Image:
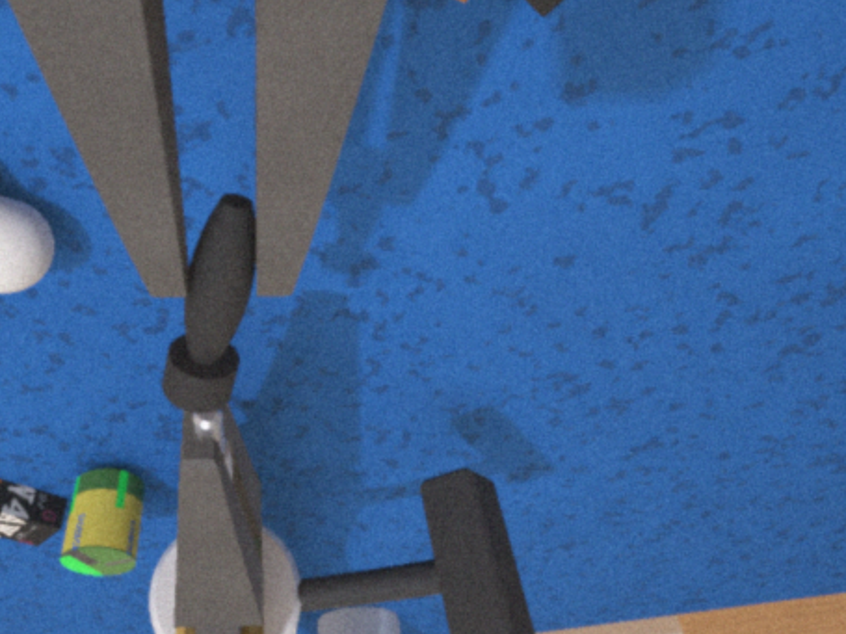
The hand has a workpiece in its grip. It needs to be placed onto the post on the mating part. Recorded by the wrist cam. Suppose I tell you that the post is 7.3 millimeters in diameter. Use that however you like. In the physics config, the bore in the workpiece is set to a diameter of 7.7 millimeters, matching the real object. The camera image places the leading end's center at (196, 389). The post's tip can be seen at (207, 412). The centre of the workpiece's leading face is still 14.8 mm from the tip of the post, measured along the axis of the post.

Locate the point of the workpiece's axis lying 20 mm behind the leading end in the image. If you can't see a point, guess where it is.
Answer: (211, 319)
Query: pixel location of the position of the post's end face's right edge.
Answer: (217, 411)
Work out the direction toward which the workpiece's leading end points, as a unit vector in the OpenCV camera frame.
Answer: [-0.22, 0.81, 0.54]
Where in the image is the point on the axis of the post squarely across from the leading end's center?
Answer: (203, 382)
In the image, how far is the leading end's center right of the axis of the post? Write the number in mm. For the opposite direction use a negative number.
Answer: -2
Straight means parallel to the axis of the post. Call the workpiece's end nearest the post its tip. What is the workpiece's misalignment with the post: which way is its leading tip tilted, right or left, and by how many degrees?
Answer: Left, 15 degrees
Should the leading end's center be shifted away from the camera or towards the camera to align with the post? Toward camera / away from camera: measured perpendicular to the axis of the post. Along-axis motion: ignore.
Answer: Away
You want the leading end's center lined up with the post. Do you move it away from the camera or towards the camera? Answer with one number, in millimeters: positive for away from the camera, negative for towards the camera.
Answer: +1
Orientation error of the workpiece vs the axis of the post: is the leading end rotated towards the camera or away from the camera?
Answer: Towards
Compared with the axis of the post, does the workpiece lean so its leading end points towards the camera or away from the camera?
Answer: Towards
